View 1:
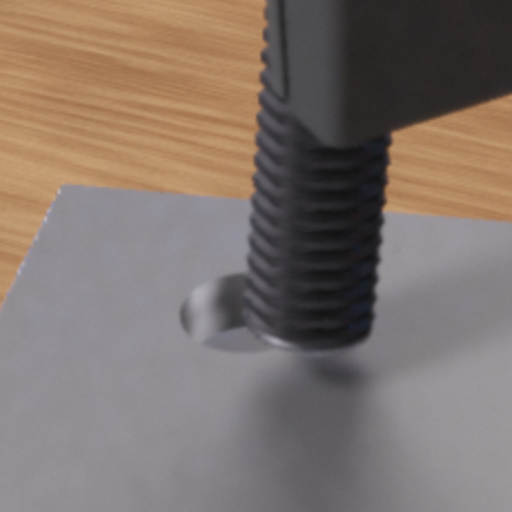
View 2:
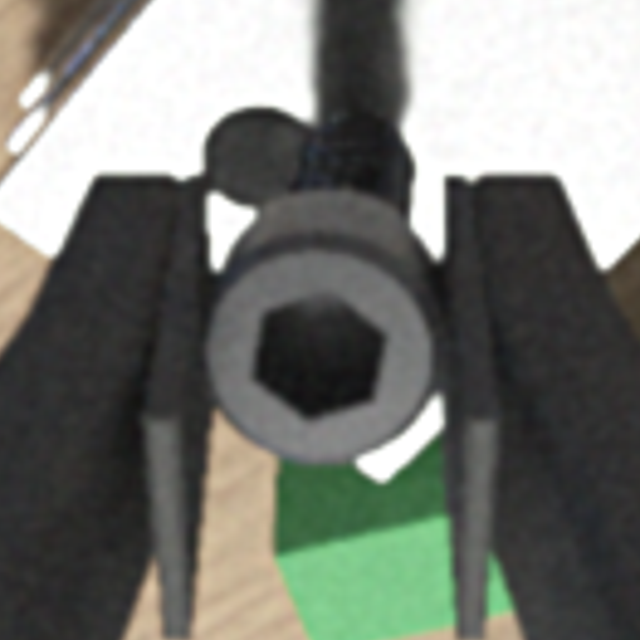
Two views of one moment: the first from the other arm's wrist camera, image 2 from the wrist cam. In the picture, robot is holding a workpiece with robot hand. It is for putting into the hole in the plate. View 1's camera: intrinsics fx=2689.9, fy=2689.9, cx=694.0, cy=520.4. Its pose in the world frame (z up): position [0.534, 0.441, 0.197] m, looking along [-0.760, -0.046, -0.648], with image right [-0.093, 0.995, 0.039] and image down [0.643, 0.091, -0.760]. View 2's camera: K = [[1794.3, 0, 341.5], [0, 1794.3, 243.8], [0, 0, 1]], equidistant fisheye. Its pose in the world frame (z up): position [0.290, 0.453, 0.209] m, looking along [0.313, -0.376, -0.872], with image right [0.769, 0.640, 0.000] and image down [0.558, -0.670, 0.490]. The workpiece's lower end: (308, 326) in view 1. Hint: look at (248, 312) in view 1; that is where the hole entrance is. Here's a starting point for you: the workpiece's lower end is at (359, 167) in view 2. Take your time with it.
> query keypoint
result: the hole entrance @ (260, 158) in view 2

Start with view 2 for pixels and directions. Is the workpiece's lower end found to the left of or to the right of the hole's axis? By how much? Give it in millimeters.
right, 10 mm
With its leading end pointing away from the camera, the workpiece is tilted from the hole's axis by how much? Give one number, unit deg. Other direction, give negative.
+10
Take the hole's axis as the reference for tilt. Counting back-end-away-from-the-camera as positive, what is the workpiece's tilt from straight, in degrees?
-10 degrees
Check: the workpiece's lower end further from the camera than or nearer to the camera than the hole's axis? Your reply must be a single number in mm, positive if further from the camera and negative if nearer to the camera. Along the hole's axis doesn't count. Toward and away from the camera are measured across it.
-2
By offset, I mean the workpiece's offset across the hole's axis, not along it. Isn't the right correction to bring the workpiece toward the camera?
No
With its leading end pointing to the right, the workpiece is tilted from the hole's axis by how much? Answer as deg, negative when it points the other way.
+4
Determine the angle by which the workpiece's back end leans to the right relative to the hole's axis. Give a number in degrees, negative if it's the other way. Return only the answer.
-4
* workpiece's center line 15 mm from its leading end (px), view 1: (320, 174)
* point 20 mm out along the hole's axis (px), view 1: (233, 128)
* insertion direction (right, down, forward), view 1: [-0.04, 0.76, 0.65]
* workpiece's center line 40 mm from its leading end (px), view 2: (328, 313)
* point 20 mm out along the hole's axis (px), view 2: (251, 257)
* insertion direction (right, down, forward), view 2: [0.00, -0.49, 0.87]
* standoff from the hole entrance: 4 mm
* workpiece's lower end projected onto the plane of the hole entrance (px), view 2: (359, 148)
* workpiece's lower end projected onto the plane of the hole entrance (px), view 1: (310, 363)
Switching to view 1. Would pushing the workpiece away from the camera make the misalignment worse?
No
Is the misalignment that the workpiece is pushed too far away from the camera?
No
